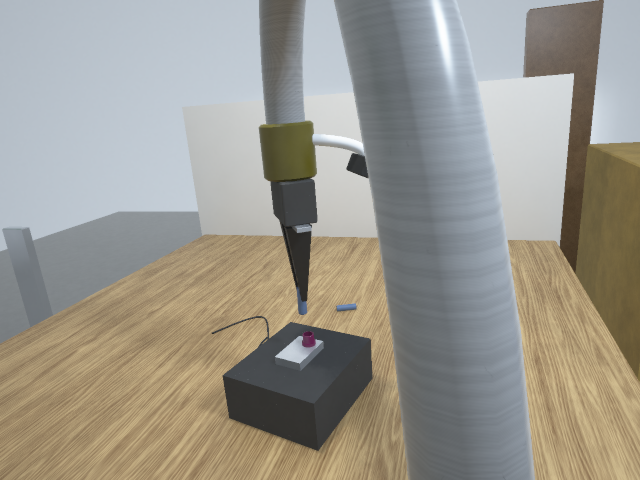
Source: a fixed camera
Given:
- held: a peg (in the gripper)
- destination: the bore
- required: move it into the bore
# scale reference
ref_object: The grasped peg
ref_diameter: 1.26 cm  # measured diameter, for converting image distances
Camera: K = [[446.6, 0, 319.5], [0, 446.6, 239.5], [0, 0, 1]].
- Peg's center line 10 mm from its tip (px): (302, 306)
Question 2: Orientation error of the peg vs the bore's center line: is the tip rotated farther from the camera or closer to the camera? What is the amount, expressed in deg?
Unclear from this view: somewhere between 0° and 30° farther. A closer look or another angle would help.
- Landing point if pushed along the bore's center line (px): (304, 332)
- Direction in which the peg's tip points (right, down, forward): [0.05, 0.94, 0.35]
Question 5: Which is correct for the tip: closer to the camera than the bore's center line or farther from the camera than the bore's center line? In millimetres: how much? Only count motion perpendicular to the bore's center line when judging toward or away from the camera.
Unclear from this view: somewhere between 0.0 mm and 12.0 mm farther. I'd look again from closer, or from another side.
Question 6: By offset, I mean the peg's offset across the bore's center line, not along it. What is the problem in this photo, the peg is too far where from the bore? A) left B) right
A
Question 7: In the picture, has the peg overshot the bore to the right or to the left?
It has overshot to the left.
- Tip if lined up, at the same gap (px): (306, 314)
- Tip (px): (302, 313)
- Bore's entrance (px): (308, 333)
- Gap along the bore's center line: 30.7 mm
